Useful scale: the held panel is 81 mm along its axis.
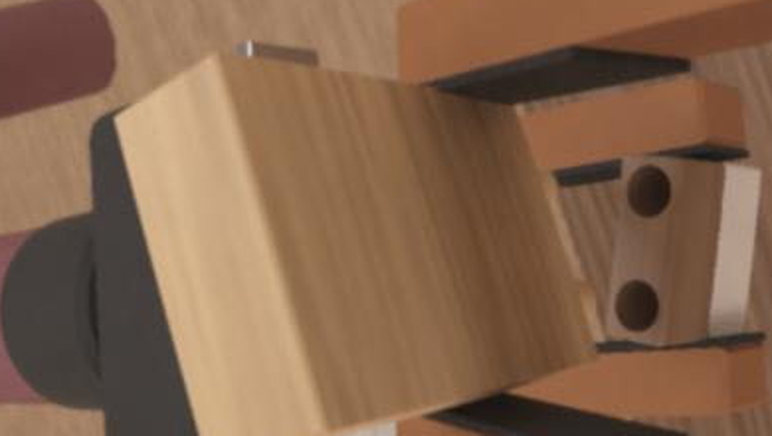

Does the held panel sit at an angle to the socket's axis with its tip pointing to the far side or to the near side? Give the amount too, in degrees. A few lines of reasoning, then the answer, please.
If it were straight, the held panel would be seen about 35° from end-on
It's seen about 25° from end-on
Its rear end leans 35 - 25 = 10° to the near side, so its tip points to the far side
Answer: far side, 10°

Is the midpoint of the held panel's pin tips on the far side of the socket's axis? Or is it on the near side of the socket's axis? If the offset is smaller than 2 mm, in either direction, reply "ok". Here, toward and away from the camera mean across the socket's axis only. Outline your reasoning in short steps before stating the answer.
Tip at (555, 245), socket at (643, 249)
Gap along the axis ≈ 15.1 mm
Pushed straight in, it lands at (605, 245)
Its miss has a component of 37.2 px to the far side
Scale that way ≈ 5.03 px/mm
Offset = 37.2 / 5.03 = 7.4 mm
Answer: far side

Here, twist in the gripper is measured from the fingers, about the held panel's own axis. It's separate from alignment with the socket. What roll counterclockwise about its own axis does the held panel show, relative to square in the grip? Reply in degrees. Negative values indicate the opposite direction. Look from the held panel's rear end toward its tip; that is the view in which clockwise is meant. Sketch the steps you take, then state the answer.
Across its tip, its midline runs from (528, 167) to (581, 326)
Square in the fingers, that would run from (554, 160) to (555, 330)
So it's rolled about 20° counterclockwise
Answer: 20

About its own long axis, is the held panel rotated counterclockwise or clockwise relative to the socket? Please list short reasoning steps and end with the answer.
Across its tip, its midline runs from (528, 167) to (581, 326)
Matched to the socket, that would run from (563, 161) to (546, 329)
So it's rolled about 27° counterclockwise
Answer: counterclockwise

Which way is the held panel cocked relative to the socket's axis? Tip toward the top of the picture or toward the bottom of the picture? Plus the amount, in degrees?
up, 1°

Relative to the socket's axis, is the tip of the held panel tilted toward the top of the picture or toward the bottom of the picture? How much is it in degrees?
up, 1°
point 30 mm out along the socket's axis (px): (539, 250)
